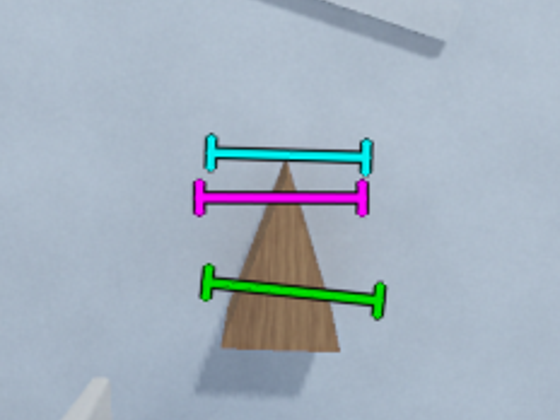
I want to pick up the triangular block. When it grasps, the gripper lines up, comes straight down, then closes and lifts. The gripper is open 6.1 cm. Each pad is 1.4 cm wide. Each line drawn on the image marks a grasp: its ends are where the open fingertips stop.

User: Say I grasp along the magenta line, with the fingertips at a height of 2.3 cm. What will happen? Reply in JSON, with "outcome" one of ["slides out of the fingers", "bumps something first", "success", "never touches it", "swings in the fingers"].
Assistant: {"outcome": "success"}
